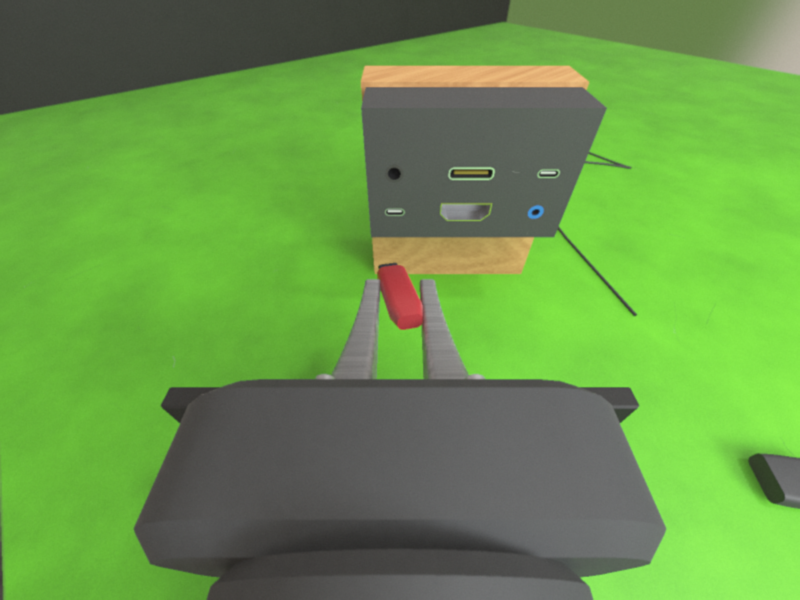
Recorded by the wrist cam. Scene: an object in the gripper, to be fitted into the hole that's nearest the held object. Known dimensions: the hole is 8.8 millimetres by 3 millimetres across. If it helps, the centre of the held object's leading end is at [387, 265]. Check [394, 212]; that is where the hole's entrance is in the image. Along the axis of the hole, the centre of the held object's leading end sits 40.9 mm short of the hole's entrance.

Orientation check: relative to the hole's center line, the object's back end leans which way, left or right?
right

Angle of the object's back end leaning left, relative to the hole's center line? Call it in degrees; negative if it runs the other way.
-12

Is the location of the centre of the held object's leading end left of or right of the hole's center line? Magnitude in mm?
left, 2.5 mm

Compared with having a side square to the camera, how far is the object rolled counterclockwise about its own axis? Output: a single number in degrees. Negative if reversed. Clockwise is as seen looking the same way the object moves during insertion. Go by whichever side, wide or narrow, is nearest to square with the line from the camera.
-16

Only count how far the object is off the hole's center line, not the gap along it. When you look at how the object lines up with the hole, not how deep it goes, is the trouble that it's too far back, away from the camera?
No

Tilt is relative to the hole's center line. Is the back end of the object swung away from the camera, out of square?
No

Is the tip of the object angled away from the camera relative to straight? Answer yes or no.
yes
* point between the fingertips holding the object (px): [400, 283]
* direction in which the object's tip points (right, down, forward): [-0.22, -0.56, 0.80]
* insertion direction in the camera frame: [0.00, -0.74, 0.68]
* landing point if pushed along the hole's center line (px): [389, 210]
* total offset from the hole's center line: 2.6 mm
